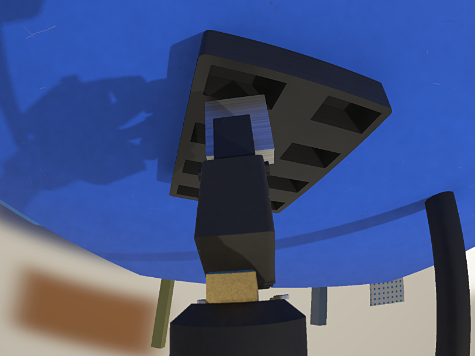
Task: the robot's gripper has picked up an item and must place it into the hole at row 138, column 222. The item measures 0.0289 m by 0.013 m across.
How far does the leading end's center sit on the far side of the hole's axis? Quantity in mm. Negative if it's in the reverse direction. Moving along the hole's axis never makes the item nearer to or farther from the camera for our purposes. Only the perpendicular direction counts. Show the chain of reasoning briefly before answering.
Leading end at (235, 106), hole at (222, 138)
Gap along the axis ≈ 3.5 mm
Pushed straight in, it lands at (236, 101)
Its miss has a component of 37.6 px towards the camera
Scale that way ≈ 1.13 px/mm
Offset = 37.6 / 1.13 = 33.3 mm
So: -33.3

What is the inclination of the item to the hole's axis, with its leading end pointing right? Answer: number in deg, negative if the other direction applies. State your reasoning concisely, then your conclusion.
Leading end at (235, 106)
10 mm back along its center line: (237, 122)
If it were straight, that would be at (235, 122)
The difference has a component of 2.5 px right
At about 2.1 px/mm, that's 2.5 / 2.1 = 1.2 mm
Its tail end leans asin(1.2 / 10) = 7° that way, so its leading end points left
So: -7

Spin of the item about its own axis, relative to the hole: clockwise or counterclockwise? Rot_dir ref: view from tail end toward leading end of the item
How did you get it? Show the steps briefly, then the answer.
Across its leading end, its midline runs from (207, 110) to (264, 103)
Matched to the hole, that would run from (207, 103) to (262, 110)
So it's rolled about 22° counterclockwise
So: Counterclockwise

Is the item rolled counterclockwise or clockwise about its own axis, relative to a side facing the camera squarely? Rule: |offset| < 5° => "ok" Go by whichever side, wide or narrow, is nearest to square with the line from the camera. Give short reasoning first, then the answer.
Across its leading end, its midline runs from (207, 110) to (264, 103)
Square to the camera, that would run from (207, 109) to (264, 103)
So it's rolled about 2° counterclockwise
So: ok

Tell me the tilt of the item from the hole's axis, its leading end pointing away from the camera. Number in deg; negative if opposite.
-1
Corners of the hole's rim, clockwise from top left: (195, 122), (256, 134), (246, 152), (190, 141)
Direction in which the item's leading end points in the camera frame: [0.00, -0.85, 0.53]
